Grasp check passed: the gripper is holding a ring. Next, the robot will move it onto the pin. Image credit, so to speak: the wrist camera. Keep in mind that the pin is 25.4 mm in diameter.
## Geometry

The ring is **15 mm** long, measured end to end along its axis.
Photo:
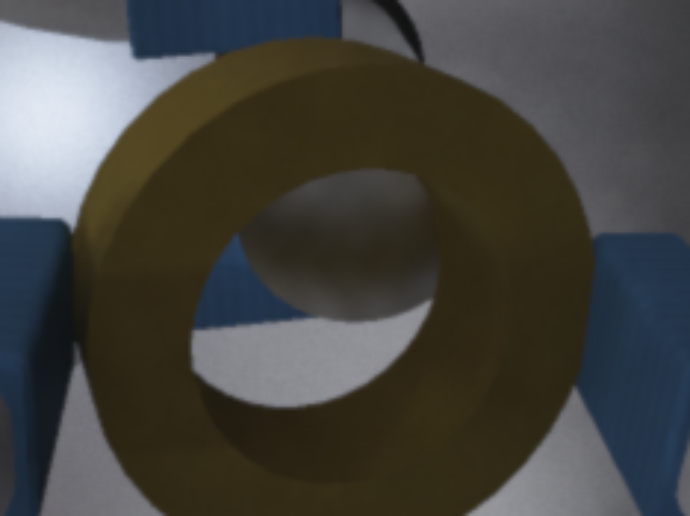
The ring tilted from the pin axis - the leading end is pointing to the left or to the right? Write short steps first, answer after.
Leading end at [303, 272]
10 mm back along its center line: [339, 312]
If it were straight, that would be at [311, 324]
The difference has a component of 29.1 px to the right
At about 12.48 px/mm, that's 29.1 / 12.48 = 2.3 mm
Its rear end leans asin(2.3 / 10) = 13° that way, so its leading end points to the left
Answer: left
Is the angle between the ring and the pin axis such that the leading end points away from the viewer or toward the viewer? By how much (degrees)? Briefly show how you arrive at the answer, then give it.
Leading end at [303, 272]
10 mm back along its center line: [339, 312]
If it were straight, that would be at [311, 324]
The difference has a component of 4.4 px toward the viewer
At about 11.05 px/mm, that's 4.4 / 11.05 = 0.4 mm
Its rear end leans asin(0.4 / 10) = 2° that way, so its leading end points away from the viewer
Answer: 2° away
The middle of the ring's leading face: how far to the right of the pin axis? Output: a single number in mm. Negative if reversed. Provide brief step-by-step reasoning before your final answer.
Leading end at [303, 272], pin at [362, 209]
Gap along the axis ≈ 14.9 mm
Pushed straight on, it lands at [294, 209]
Its miss has a component of 66.4 px to the left
Scale that way ≈ 10.03 px/mm
Offset = 66.4 / 10.03 = 6.6 mm
Answer: -6.6
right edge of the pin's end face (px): [484, 180]
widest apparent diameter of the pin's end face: 252 px
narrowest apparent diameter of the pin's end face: 232 px
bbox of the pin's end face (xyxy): [235, 87, 486, 321]
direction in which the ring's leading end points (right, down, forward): [-0.20, -0.23, 0.95]
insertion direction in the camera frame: [0.02, -0.33, 0.94]
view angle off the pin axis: 23°
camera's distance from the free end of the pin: 11.8 cm
